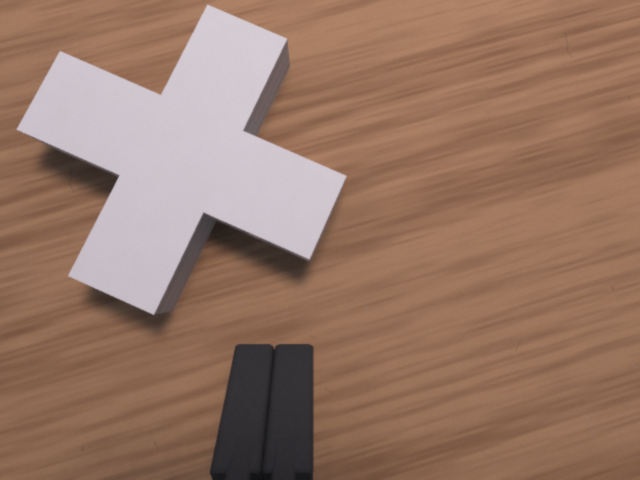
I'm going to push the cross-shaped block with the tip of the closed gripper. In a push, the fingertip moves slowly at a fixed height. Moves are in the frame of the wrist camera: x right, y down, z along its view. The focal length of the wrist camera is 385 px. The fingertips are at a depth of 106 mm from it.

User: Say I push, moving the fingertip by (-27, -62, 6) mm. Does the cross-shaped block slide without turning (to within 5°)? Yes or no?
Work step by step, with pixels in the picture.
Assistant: The push goes from (275, 360) to (184, 141).
In the picture, it goes mostly up.
The center of mass is at (189, 160).
The push's line passes through the center of mass.
Pushing up, through the center of mass, slides it with almost no turn.
Answer: Yes

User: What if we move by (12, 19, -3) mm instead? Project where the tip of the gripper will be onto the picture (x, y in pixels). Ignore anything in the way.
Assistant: (320, 433)
